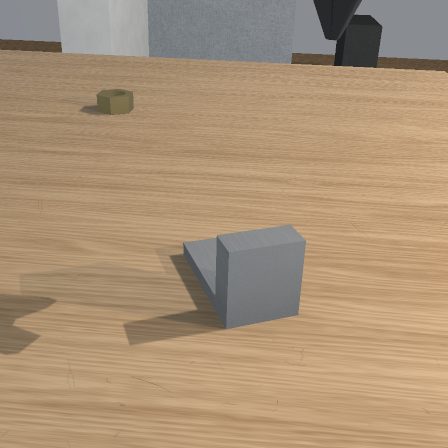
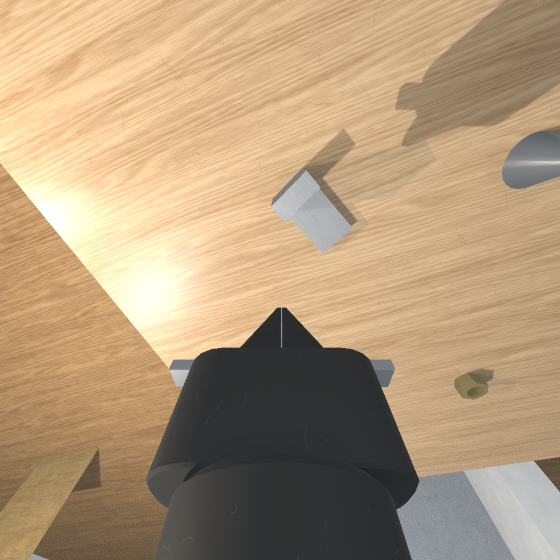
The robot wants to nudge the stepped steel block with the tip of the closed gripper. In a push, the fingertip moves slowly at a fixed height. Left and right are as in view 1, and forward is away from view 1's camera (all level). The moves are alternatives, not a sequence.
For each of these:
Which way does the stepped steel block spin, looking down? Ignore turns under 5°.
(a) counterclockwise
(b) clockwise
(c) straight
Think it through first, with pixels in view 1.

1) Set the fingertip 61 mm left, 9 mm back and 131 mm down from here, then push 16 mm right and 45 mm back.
Center of mass: [246, 272]
Path: [212, 257] to [239, 299]
Looking along the push, its line passes 12 mm right of the center of mass.
Pushing on the right turns it counterclockwise.
Answer: a

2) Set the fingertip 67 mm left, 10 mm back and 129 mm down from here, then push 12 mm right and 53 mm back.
Center of mass: [246, 272]
Path: [203, 255] to [222, 306]
Looking along the push, its line passes 21 mm right of the center of mass.
Pushing on the right turns it counterclockwise.
Answer: a

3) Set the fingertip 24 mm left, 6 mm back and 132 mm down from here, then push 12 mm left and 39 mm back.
Center of mass: [246, 272]
Path: [271, 258] to [255, 292]
Looking along the push, its line passes 9 mm left of the center of mass.
Pushing on the left turns it clockwise.
Answer: b
